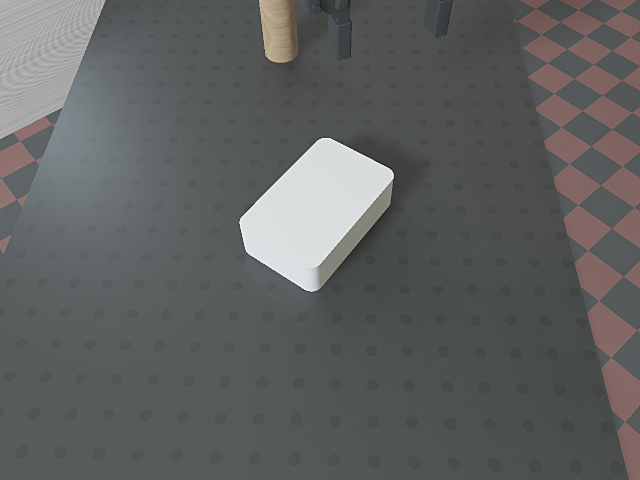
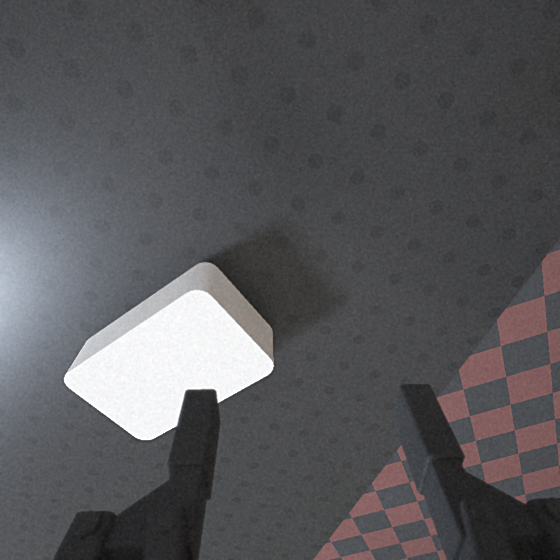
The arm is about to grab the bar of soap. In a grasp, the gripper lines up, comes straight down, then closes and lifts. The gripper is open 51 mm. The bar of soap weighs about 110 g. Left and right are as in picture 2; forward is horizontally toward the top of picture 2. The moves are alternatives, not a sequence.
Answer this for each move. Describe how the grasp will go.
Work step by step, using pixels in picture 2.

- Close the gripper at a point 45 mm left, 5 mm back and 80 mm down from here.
Open fingertips: (141, 283) and (251, 282)
Their height above the table: 13 mm
Way in: clear.
The fingers overlap it by 14 mm from their tips.
They meet a corner or a slope.
That's too steep for friction to hold.
Answer: It slips out as the fingers close.

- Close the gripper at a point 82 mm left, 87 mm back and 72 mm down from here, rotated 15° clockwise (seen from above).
Open fingertips: (93, 414) and (188, 429)
Their height above the table: 21 mm
Way in: clear.
The fingers overlap it by 6 mm from their tips.
They meet a corner or a slope.
That's too steep for friction to hold.
Answer: It slips out as the fingers close.
